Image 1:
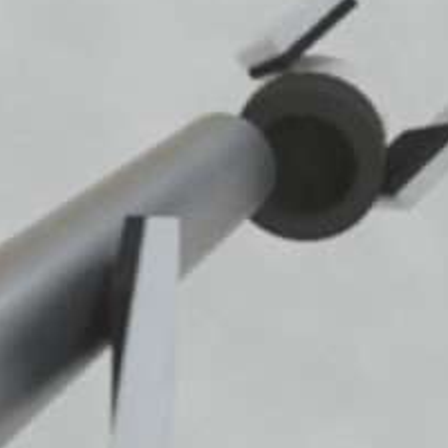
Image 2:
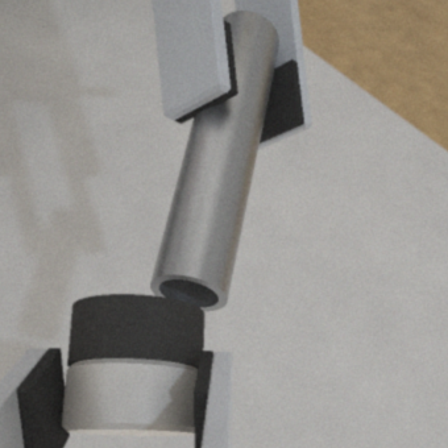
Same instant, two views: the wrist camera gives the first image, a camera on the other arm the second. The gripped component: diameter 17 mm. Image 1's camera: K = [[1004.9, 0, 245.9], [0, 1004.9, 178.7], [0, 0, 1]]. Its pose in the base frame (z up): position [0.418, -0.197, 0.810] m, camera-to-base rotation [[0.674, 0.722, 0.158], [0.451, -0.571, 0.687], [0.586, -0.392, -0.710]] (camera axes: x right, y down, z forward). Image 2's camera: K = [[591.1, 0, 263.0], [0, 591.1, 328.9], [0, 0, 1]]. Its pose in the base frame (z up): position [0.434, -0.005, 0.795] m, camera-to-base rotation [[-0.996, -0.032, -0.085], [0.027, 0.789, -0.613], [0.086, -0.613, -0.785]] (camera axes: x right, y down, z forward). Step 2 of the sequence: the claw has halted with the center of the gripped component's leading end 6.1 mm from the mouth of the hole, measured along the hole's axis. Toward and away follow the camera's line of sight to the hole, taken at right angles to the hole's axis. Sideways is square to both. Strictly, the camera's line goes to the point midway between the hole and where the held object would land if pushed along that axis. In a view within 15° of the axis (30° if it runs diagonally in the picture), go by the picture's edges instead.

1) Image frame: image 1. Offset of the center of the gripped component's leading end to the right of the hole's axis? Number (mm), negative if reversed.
-11.4

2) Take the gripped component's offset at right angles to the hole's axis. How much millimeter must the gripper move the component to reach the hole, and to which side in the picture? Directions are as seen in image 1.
11.4 mm to the right

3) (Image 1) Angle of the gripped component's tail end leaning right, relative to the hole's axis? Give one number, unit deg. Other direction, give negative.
-12.3

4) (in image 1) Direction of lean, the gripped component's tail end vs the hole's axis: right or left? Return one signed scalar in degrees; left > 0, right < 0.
12.3
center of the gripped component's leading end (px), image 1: (224, 164)
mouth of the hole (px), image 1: (301, 167)
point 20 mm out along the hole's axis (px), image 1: (286, 215)
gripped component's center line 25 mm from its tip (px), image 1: (150, 222)
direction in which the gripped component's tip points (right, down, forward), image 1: [0.38, -0.32, 0.87]
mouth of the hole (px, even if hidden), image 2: (140, 312)
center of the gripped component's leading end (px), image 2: (188, 294)
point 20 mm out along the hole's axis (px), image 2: (145, 219)
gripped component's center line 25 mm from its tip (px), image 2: (210, 198)
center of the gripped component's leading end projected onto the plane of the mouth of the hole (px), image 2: (187, 321)
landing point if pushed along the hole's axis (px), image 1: (231, 152)

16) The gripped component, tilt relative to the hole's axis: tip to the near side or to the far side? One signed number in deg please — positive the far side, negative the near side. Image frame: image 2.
-8.5

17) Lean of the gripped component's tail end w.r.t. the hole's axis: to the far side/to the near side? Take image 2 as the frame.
far side
